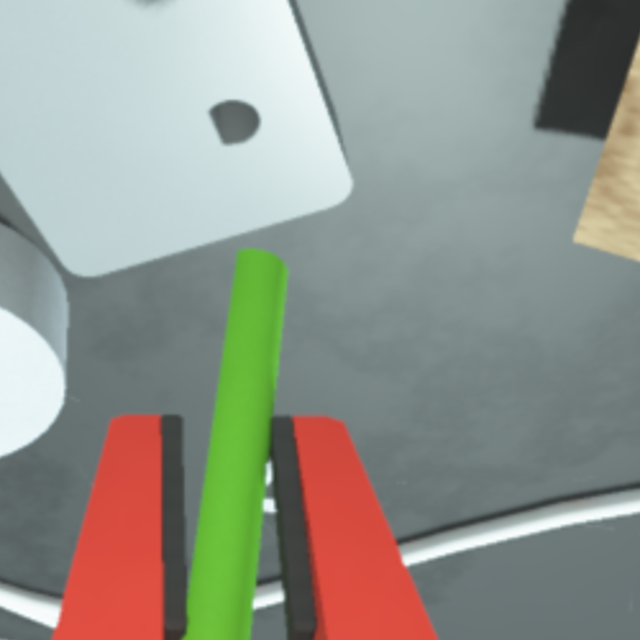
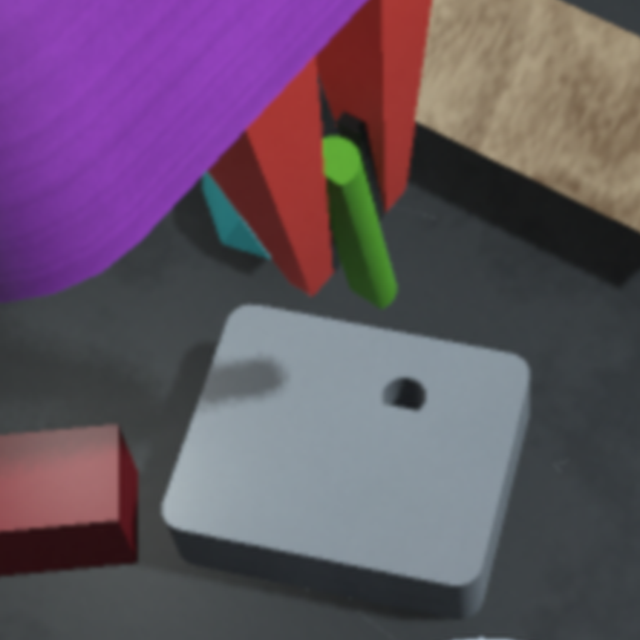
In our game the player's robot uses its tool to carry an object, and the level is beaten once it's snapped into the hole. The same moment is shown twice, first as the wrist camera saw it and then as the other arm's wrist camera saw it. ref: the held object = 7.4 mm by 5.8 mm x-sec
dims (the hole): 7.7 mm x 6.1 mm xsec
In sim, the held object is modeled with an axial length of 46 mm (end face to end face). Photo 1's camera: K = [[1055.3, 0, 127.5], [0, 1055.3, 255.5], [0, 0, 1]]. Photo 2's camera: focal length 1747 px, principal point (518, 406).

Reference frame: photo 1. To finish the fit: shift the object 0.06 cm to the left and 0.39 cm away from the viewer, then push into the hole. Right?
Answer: No. Swing the object's rear end 11° to the right and 3° toward the viewer, pivoting on its tip. Roll it 22° anticlockwise, as seen from its rear end. Then make that move, and slide it straight in.
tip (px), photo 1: (254, 270)
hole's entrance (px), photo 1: (231, 123)
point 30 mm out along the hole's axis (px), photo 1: (251, 288)
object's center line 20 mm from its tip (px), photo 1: (234, 423)
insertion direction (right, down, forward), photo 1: [-0.01, -0.72, 0.69]
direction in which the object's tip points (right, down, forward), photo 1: [0.17, -0.76, 0.62]
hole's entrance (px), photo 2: (403, 396)
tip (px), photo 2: (373, 289)
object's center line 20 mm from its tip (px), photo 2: (357, 239)
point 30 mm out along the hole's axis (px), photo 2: (393, 304)
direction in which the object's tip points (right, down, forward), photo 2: [0.04, 0.30, 0.95]
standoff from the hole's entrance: 3.09 cm
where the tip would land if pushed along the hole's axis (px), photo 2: (385, 384)
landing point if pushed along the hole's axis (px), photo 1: (233, 100)
